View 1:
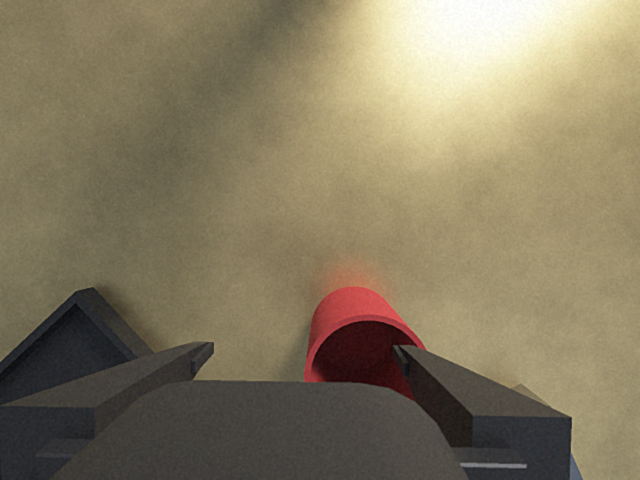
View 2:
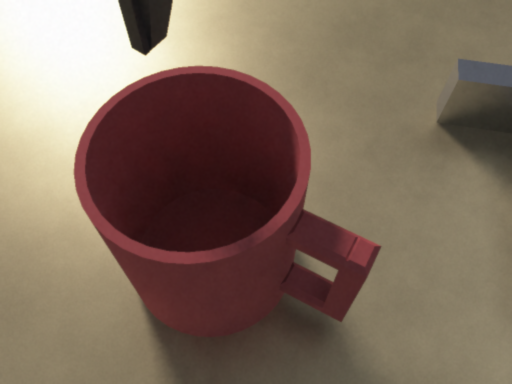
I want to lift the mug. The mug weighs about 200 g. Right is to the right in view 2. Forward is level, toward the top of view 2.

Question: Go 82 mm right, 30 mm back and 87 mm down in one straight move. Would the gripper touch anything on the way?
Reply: Yes
